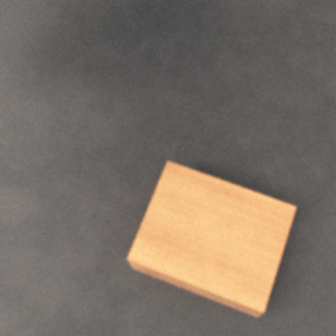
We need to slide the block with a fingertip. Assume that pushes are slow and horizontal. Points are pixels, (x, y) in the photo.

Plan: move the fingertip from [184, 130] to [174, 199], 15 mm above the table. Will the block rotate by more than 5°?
Yes.
